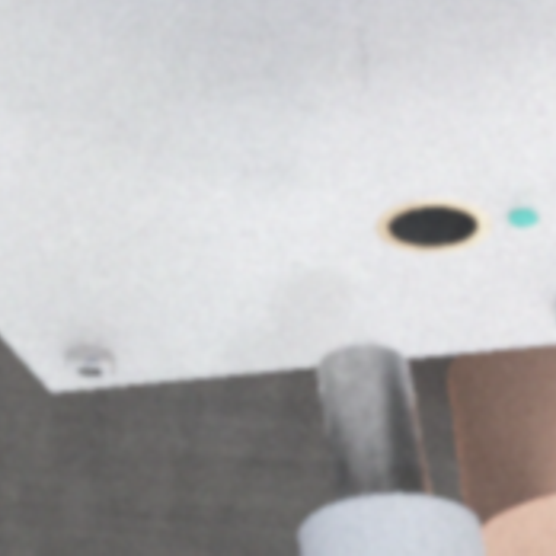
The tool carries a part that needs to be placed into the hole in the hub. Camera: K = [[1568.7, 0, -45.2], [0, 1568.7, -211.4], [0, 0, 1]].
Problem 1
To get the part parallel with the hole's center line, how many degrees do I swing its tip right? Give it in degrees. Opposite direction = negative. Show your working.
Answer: Tip at [360, 353]
10 mm back along its center line: [386, 515]
If it were straight, that would be at [374, 519]
The difference has a component of 11.8 px right
At about 17.69 px/mm, that's 11.8 / 17.69 = 0.7 mm
Its rear end leans asin(0.7 / 10) = 4° that way, so its tip points left
Answer: 4
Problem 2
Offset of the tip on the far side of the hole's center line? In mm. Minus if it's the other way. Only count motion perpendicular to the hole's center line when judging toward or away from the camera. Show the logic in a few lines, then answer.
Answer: Tip at [360, 353], hole at [433, 226]
Gap along the axis ≈ 9.8 mm
Pushed straight in, it lands at [347, 212]
Its miss has a component of 17.4 px closer to the camera
Scale that way ≈ 7.47 px/mm
Offset = 17.4 / 7.47 = 2.3 mm
Answer: -2.3
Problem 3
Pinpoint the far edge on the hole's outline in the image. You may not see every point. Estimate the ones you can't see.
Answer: [434, 248]
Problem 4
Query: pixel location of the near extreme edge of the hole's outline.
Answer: [431, 203]
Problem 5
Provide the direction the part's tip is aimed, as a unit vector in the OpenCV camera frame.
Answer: [0.04, -0.67, 0.74]
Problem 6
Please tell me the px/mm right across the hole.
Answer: 15.4
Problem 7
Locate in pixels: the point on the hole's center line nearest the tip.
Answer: [451, 368]
